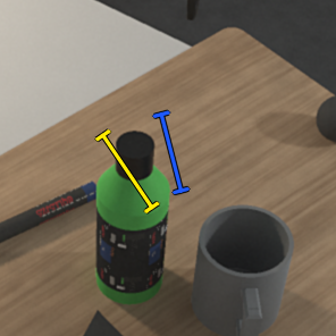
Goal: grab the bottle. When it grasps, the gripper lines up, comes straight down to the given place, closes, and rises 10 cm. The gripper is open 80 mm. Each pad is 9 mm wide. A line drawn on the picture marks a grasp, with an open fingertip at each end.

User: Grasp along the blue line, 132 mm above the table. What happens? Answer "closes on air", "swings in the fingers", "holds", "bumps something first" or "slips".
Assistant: closes on air
